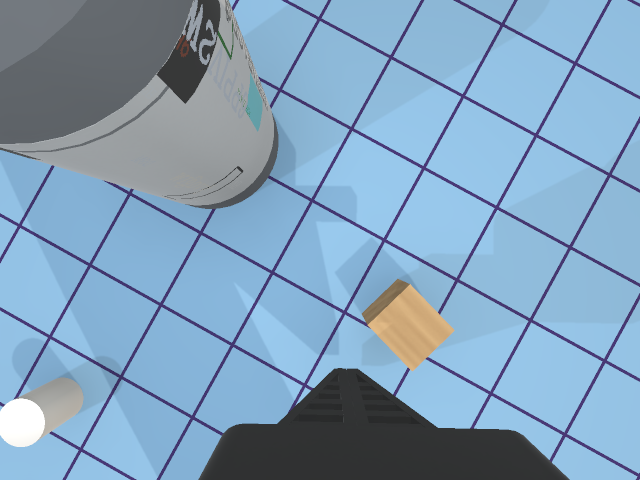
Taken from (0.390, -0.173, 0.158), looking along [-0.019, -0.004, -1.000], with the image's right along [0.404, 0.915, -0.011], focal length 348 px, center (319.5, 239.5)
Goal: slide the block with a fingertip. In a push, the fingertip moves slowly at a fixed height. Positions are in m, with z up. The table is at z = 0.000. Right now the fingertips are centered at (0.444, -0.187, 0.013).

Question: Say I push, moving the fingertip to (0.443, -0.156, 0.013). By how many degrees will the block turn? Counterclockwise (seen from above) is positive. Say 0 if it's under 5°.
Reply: 44

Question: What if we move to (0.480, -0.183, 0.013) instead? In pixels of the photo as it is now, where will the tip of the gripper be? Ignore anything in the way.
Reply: (391, 454)
